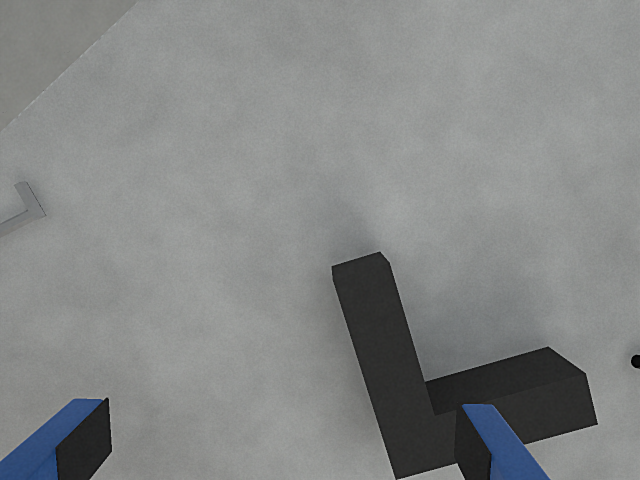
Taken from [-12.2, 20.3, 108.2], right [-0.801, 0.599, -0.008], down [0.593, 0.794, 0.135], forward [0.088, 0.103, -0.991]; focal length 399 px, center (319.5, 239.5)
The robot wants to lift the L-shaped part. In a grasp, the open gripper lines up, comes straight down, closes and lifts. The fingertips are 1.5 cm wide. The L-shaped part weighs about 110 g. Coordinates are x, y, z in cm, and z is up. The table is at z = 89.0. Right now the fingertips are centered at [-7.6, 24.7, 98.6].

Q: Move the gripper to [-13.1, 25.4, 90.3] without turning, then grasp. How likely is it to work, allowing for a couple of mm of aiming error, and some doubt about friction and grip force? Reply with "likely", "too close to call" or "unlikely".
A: likely

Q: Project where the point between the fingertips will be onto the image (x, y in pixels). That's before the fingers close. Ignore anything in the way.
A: [406, 263]
